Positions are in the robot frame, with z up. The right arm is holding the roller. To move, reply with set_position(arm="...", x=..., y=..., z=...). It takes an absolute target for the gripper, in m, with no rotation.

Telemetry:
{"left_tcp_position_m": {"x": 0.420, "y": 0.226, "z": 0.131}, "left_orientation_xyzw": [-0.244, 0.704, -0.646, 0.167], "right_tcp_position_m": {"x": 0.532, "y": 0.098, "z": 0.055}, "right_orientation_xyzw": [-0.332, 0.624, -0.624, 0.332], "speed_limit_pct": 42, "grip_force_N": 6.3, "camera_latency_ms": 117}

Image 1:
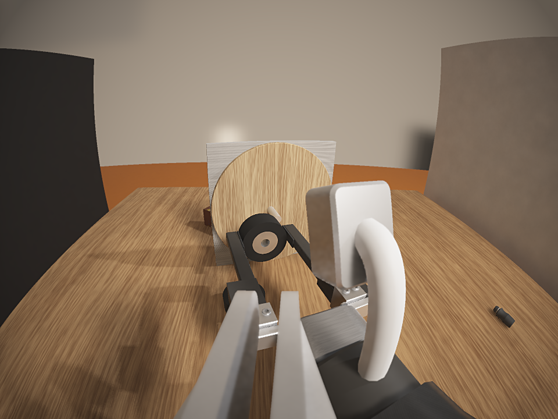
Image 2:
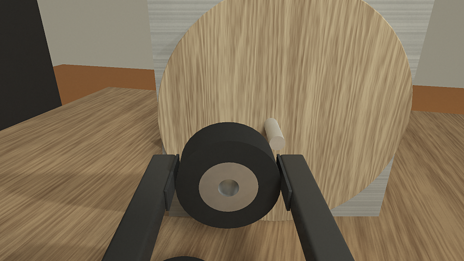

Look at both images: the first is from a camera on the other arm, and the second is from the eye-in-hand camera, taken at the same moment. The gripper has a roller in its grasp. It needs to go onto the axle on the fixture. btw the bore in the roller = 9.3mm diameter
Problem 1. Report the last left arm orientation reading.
[-0.244, 0.704, -0.646, 0.167]

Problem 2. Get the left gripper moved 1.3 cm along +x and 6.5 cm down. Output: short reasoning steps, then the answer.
Now at {"x": 0.420, "y": 0.226, "z": 0.131}
Move by {"x": 0.013, "y": 0.000, "z": -0.065}
x: 0.420 + 0.013 = 0.433
y: 0.226 + 0.000 = 0.226
z: 0.131 - 0.065 = 0.066
So: set_position(arm="left", x=0.433, y=0.226, z=0.066)
